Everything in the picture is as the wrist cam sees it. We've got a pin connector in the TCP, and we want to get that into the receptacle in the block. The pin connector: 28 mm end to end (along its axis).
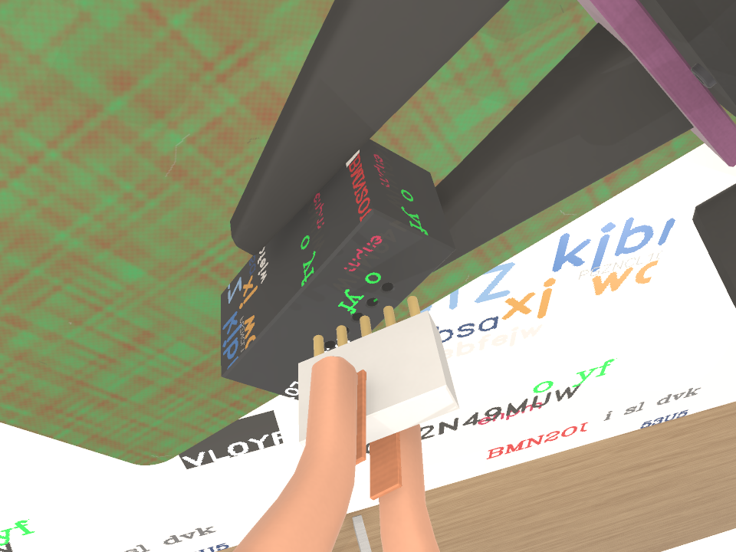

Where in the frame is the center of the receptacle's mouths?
(358, 317)

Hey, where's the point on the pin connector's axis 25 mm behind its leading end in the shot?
(377, 411)

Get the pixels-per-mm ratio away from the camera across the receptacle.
3.1

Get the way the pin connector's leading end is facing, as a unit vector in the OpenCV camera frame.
[-0.09, -0.57, 0.82]

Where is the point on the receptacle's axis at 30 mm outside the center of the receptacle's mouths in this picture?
(380, 441)

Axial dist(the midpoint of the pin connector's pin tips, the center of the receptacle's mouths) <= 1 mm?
no

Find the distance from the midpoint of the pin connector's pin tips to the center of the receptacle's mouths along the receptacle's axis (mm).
7 mm

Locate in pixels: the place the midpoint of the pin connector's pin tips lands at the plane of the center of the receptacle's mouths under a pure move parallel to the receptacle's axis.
(360, 295)

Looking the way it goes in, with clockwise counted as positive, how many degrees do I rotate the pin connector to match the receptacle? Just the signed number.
-29

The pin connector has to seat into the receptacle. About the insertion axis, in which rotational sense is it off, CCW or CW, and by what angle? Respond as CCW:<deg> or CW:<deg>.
CW:29

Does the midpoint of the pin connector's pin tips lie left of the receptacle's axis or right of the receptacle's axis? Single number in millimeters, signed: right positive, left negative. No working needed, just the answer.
1

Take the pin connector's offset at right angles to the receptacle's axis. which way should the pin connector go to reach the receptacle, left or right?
left

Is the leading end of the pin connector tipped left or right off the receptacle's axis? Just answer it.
right

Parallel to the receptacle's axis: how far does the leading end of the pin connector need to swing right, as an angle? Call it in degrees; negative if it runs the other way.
-2

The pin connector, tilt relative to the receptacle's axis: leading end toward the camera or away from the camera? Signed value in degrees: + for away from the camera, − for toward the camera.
11

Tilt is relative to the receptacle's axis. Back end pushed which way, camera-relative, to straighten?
Away from the camera.

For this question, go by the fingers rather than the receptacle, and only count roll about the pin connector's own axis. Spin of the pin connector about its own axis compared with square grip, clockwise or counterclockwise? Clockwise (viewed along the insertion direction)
clockwise

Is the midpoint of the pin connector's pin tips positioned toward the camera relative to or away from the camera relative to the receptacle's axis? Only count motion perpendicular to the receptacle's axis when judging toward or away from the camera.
toward

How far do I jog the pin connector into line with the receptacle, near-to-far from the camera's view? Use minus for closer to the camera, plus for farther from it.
+7 mm
